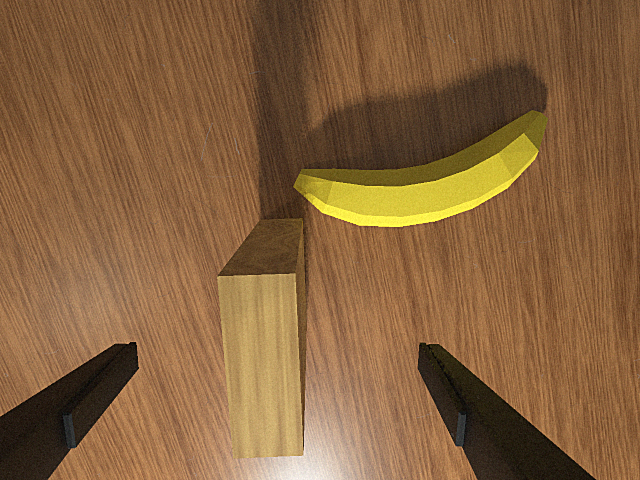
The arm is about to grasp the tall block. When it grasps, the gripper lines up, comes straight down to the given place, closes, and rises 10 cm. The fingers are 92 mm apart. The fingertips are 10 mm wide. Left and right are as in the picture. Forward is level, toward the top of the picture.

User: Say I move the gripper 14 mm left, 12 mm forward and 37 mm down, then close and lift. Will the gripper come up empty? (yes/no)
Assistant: no

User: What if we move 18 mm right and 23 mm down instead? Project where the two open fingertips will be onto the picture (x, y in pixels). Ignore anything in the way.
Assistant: (210, 325) and (448, 325)

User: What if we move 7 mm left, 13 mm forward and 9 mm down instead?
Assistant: (125, 306) and (393, 307)
